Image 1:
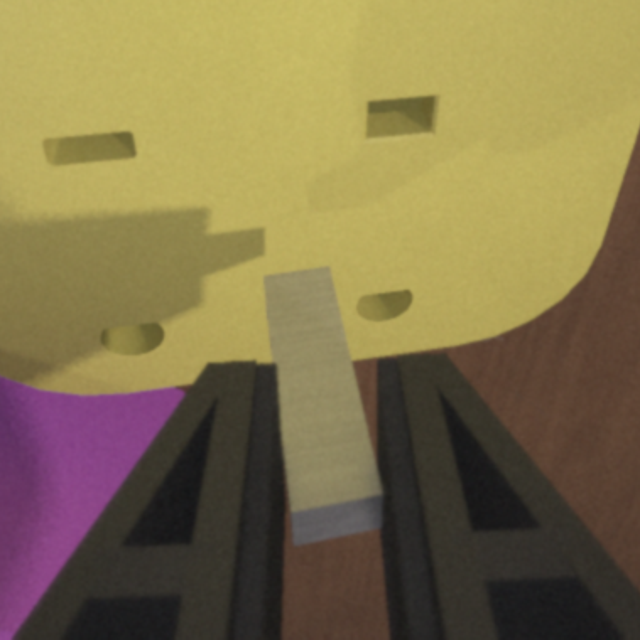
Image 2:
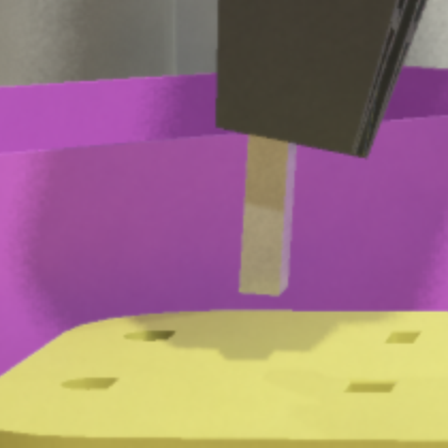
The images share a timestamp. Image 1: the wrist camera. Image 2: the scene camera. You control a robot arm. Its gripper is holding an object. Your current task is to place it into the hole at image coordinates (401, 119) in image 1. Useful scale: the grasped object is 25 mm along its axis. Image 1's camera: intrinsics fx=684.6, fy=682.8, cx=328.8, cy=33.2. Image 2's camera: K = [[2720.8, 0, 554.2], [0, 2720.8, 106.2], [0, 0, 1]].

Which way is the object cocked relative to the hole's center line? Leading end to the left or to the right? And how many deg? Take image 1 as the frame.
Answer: Left, 2°
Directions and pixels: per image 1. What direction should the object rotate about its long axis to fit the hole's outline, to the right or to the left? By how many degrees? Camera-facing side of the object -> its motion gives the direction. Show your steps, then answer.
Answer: Across its leading end, its midline runs from [264, 291] to [329, 281]
Matched to the hole, that would run from [264, 291] to [329, 282]
So it's rolled about 1° to the left
Answer: Right, 1°
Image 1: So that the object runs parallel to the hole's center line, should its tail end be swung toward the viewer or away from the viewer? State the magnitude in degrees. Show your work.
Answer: If it were straight, the object would be seen about 53° from end-on
It's seen about 48° from end-on
Its tail end leans 53 - 48 = 5° toward the viewer, so its leading end points away from the viewer
Answer: Away, 5°
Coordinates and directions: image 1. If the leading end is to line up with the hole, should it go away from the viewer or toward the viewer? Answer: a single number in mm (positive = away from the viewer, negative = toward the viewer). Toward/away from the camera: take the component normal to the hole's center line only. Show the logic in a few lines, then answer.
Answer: Image 1: leading end at [297, 286], hole at [401, 119]
Image 2: leading end at [263, 289], hole at [368, 385]
Let g be the gap along the axis, d the offset away from image 1's camera, and s the offset to the right in image 1
s ≈ -16.4 mm
In image 1 it looks 13.4 mm out along the axis: 0.67 g + 0.74 d + 0.11 s = 13.4
In image 2 it looks 12.4 mm out along the axis: 0.98 g - 0.01 d - 0.18 s = 12.4
Solving: g = 9.8 mm, d = 11.7 mm
Answer: -11.7
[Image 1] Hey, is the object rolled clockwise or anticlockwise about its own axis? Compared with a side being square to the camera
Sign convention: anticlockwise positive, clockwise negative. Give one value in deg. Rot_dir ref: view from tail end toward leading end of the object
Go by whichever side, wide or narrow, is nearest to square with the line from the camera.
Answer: -5
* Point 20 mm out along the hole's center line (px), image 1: [454, 254]
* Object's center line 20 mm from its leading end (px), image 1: [327, 462]
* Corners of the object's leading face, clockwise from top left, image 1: [263, 275], [329, 265], [330, 297], [265, 307]
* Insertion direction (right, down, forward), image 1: [-0.16, -0.52, 0.84]
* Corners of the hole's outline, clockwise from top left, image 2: [350, 379], [395, 380], [387, 392], [341, 391]
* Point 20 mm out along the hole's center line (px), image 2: [367, 222]
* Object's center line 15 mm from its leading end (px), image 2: [270, 171]
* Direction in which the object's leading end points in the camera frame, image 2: [-0.07, 0.99, 0.10]
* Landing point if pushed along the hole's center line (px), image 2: [264, 365]
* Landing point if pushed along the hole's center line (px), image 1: [288, 222]
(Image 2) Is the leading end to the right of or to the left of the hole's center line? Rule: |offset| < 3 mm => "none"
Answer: Left
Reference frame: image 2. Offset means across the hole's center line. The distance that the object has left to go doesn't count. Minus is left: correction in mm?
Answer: 12.8 mm
